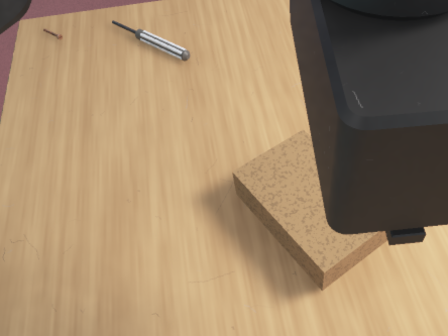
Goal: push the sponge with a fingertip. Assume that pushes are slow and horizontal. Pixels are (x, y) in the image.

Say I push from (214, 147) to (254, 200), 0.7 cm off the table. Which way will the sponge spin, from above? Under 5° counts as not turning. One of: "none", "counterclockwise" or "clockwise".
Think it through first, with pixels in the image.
In the image, it goes mostly down.
The center of mass is at (311, 204). Projected to the push's height, it's at (311, 210).
The push's line passes left of the center of mass.
Pushing down, left of the center of mass, turns it counterclockwise.
Answer: counterclockwise
